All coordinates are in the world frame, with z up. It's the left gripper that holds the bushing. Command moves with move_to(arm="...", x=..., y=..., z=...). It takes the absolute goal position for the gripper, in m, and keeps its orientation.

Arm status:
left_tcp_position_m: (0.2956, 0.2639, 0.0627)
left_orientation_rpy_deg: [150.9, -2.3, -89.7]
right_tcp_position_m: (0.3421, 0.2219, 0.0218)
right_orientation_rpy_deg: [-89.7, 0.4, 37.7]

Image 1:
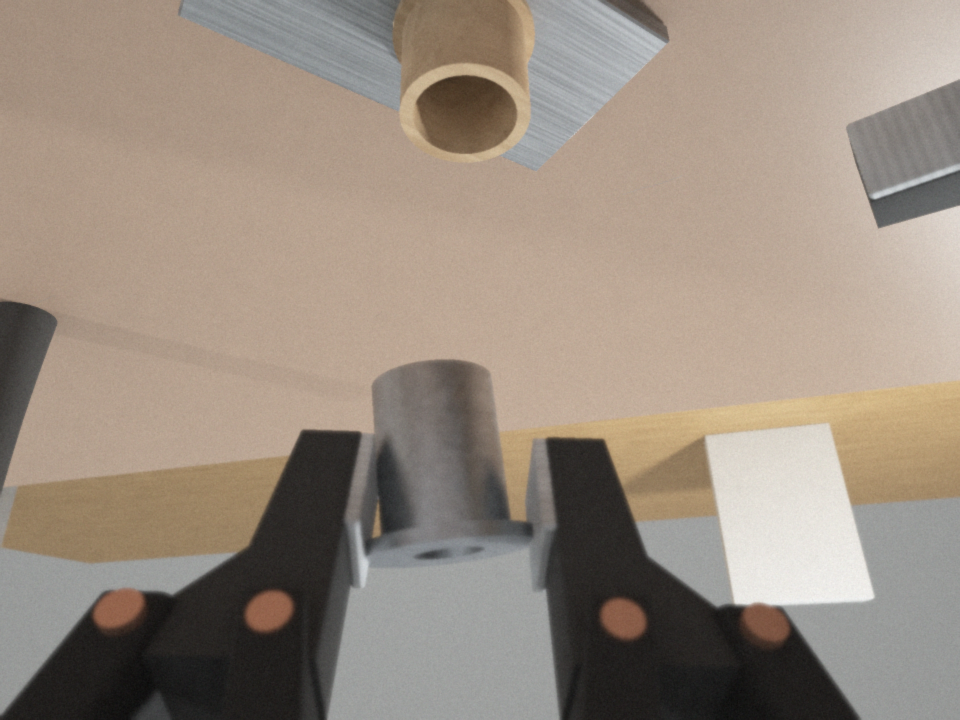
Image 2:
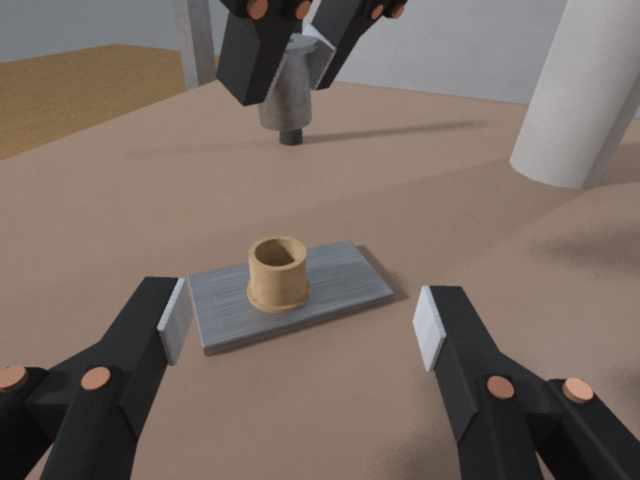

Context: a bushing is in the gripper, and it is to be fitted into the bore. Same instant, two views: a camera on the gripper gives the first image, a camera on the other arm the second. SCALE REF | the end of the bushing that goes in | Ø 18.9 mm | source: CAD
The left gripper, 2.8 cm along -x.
move_to(arm="left", x=0.2676, y=0.2639, z=0.0627)
